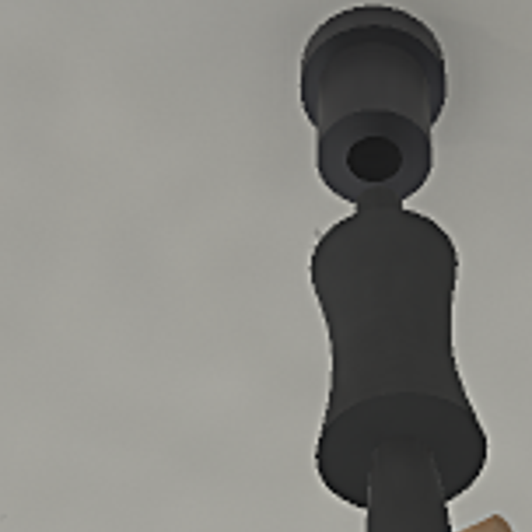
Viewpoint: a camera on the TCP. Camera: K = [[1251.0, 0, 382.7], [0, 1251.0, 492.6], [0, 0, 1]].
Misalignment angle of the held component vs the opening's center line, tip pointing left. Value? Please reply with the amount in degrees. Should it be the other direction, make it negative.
2

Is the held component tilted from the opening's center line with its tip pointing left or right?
left

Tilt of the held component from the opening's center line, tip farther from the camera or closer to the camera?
farther

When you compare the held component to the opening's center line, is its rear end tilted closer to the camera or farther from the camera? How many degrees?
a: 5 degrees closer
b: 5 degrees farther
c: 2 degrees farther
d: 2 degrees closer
a

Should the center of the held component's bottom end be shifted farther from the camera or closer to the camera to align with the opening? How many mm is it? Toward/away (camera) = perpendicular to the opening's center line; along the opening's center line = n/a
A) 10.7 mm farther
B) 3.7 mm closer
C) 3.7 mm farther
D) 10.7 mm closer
B

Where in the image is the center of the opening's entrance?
(374, 159)

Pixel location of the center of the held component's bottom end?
(378, 205)

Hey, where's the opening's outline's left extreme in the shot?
(346, 160)

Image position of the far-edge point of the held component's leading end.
(378, 225)

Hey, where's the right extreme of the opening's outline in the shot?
(402, 159)

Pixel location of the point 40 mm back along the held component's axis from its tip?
(403, 474)

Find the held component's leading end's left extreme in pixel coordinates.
(354, 206)

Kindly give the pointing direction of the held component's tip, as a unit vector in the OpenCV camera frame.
[-0.06, -0.73, 0.68]

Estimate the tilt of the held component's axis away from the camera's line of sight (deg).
34 degrees

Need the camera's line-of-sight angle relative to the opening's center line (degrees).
37 degrees

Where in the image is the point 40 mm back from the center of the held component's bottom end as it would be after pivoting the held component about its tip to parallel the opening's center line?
(384, 499)

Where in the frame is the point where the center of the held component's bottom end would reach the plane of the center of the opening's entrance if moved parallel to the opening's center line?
(377, 187)
